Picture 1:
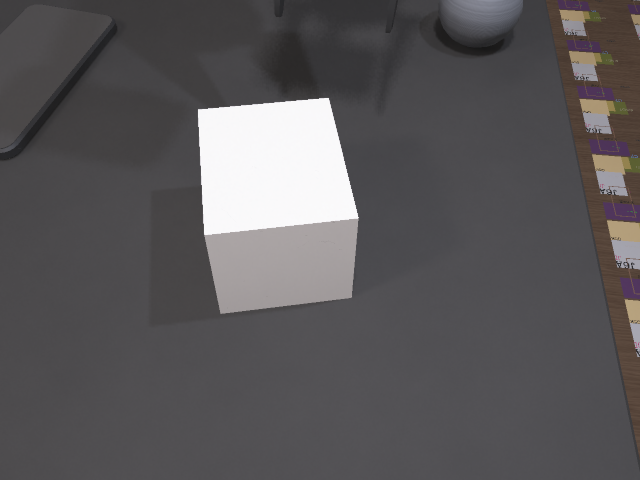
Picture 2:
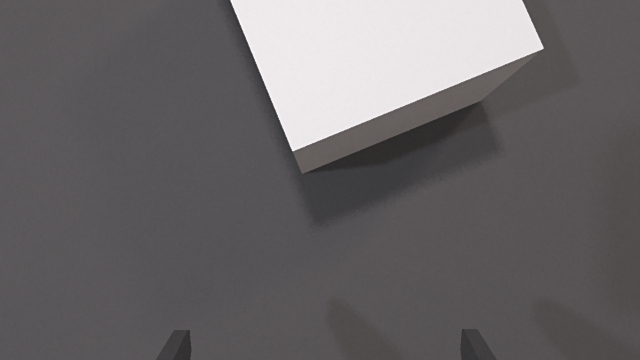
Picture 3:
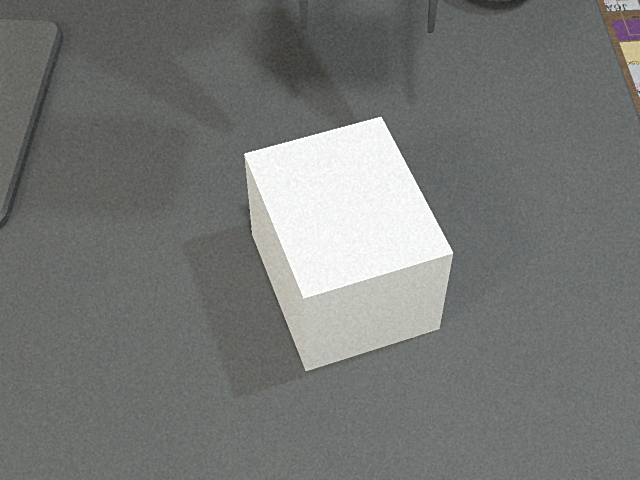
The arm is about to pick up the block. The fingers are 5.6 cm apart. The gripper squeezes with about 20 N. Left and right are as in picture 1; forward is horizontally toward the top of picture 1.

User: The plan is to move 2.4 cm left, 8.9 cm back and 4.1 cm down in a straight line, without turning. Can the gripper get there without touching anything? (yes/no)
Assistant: no
